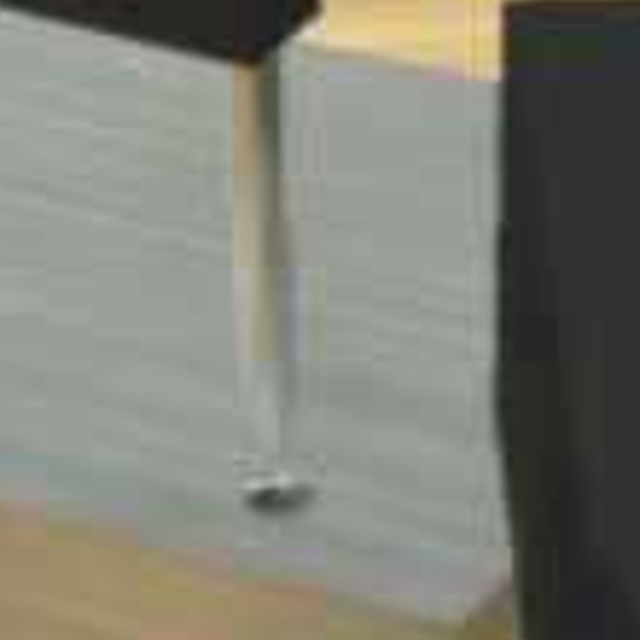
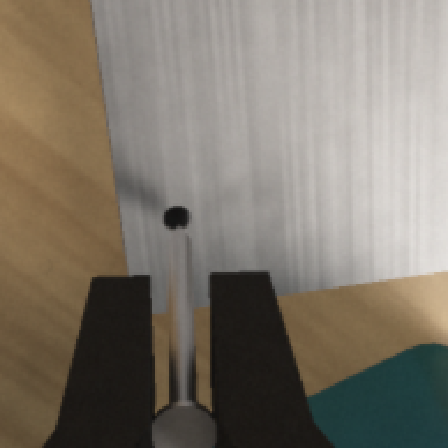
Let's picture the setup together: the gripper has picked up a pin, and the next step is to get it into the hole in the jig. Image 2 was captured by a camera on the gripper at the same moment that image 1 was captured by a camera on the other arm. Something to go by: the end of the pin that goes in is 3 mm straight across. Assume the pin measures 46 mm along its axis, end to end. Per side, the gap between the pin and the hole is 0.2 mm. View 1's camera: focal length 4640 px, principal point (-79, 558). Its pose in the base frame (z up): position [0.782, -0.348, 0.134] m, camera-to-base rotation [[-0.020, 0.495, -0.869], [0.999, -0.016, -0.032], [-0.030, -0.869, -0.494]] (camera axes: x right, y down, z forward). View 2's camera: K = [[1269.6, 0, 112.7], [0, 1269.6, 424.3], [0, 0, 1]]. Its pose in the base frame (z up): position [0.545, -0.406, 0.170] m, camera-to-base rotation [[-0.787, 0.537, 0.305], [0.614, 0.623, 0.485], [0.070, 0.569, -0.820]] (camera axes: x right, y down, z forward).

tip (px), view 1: (277, 456)
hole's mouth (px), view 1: (277, 497)
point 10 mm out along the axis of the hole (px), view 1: (279, 322)
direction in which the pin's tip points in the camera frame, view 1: [0.09, 0.82, 0.56]
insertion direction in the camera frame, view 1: [0.03, 0.87, 0.49]
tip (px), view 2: (178, 226)
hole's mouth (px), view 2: (176, 218)
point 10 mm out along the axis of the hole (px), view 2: (185, 254)
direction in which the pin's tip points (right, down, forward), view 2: [0.03, -0.57, 0.82]
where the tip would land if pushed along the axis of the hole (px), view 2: (176, 218)
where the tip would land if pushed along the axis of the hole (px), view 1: (277, 497)
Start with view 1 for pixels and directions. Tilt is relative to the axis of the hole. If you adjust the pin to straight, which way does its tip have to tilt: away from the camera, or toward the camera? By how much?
Toward the camera, 4.7 degrees
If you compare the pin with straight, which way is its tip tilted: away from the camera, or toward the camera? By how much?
Away from the camera, 4.7 degrees
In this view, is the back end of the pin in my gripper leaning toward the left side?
Yes
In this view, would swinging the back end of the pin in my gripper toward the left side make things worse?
Yes
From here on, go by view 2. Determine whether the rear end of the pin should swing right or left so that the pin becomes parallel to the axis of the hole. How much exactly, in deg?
right, 5.6 degrees
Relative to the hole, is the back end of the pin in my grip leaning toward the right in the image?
No
